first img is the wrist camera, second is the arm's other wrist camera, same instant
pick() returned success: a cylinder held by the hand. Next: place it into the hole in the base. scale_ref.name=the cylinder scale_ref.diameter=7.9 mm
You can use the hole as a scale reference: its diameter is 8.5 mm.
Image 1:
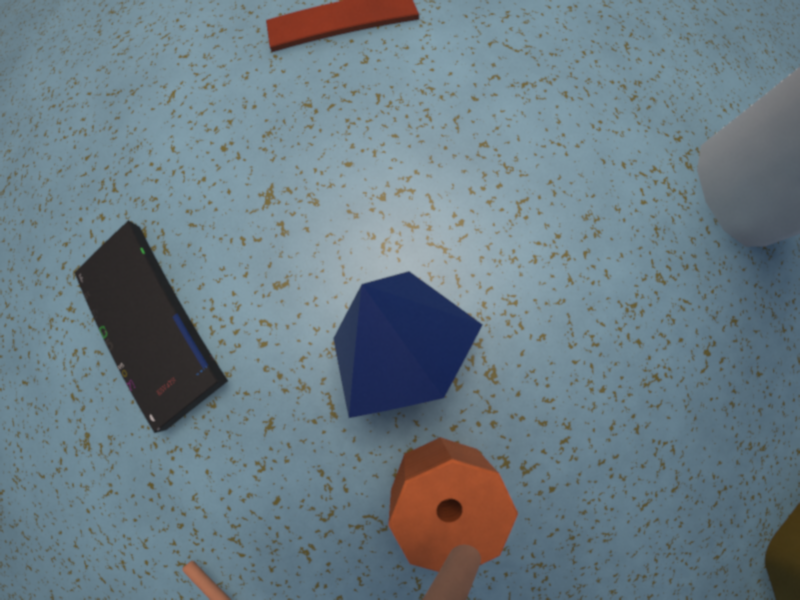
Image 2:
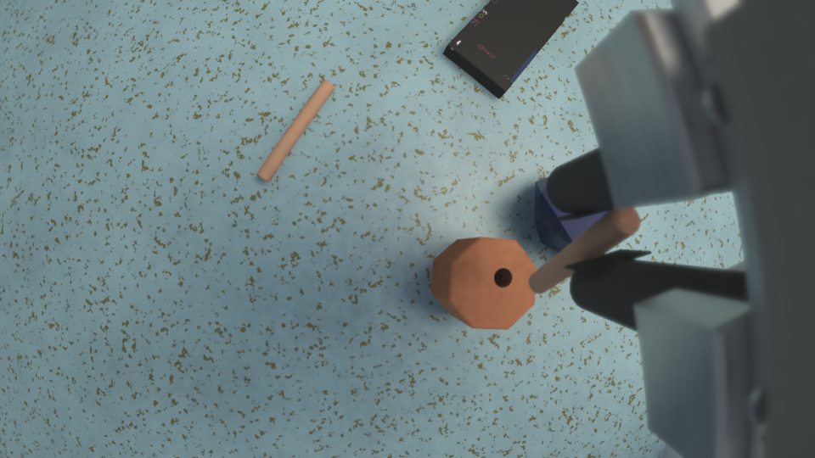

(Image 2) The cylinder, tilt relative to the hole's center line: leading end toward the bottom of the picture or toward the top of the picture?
Down

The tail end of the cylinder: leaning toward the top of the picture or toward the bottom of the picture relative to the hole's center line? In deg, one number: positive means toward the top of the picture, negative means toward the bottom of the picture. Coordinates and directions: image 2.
17.5

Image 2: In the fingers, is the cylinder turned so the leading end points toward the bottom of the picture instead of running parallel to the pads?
Yes

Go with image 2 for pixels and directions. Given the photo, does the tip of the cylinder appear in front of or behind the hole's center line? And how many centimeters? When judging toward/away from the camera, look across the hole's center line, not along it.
0.0 cm

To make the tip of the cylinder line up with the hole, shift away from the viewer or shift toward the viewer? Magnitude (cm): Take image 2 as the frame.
0.0 cm

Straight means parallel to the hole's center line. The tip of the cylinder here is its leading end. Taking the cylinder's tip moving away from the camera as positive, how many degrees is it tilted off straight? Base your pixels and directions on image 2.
6.6°
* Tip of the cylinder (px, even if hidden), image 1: [465, 557]
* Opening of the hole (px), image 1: [449, 510]
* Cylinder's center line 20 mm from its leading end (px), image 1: [447, 595]
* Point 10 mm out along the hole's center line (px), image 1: [453, 521]
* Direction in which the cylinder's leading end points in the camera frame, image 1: [0.32, 0.16, 0.93]
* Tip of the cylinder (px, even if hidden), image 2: [538, 283]
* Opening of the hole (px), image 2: [503, 277]
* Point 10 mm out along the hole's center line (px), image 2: [511, 279]
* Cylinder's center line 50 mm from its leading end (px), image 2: [606, 233]
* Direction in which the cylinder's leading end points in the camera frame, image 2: [-0.08, 0.35, 0.93]
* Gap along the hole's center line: 3.5 cm
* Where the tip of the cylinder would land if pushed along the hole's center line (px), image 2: [503, 277]
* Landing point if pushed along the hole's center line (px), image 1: [449, 510]

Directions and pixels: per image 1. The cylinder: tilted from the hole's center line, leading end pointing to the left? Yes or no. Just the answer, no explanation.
No

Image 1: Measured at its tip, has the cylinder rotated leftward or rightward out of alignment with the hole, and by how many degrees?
Rightward, 17.2°
